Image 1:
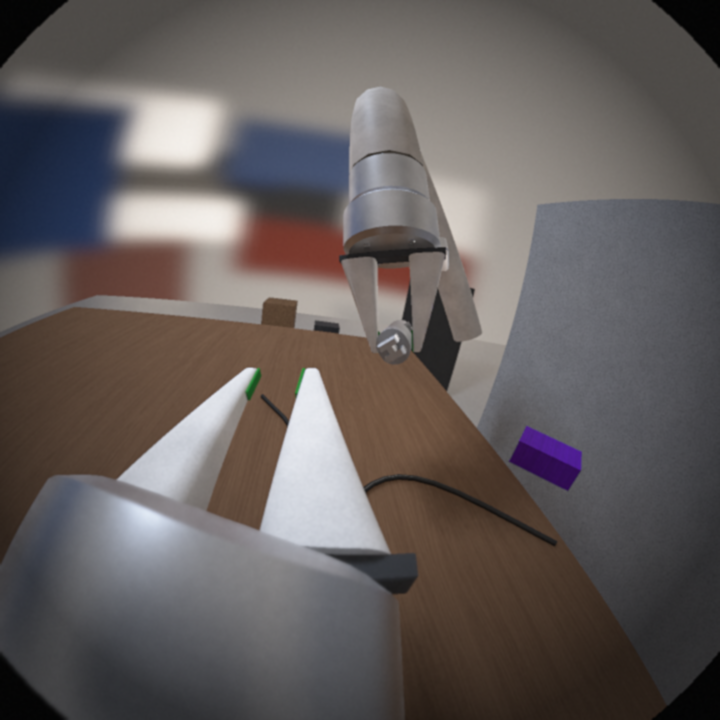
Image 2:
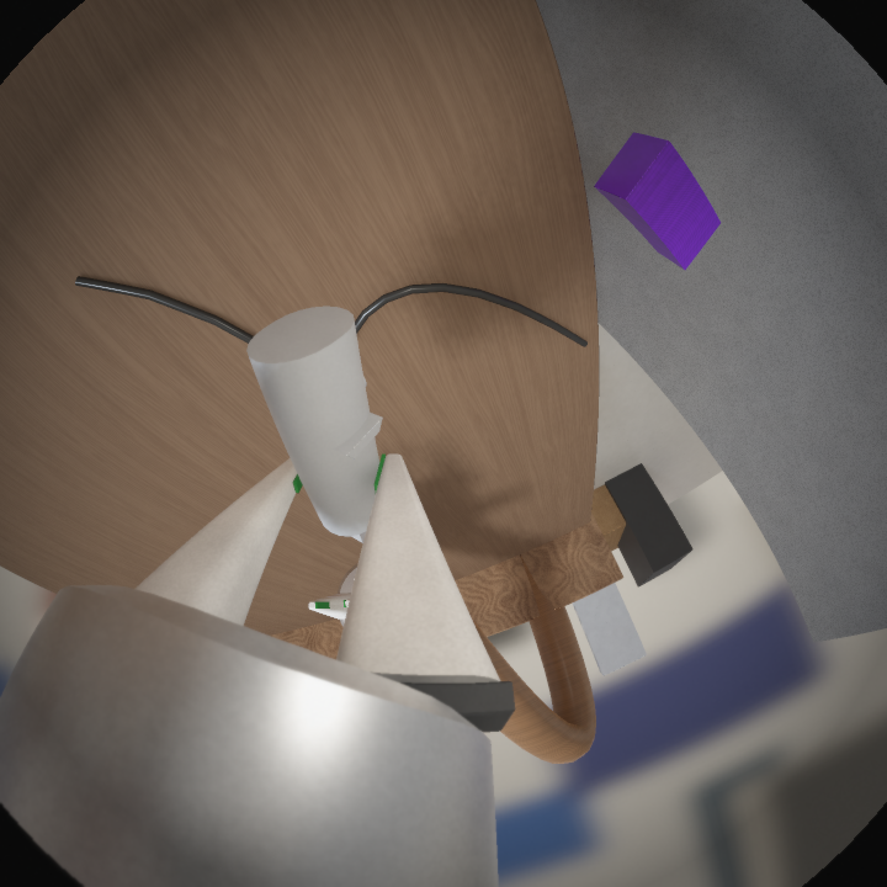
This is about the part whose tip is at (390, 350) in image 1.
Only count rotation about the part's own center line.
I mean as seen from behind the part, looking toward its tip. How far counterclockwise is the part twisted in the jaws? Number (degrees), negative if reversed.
-28
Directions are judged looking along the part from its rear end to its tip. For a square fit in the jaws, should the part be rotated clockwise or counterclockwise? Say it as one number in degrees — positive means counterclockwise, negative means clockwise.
28
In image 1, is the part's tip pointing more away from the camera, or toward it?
Toward
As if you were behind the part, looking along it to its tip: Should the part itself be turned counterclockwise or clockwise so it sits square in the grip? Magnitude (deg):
28° counterclockwise
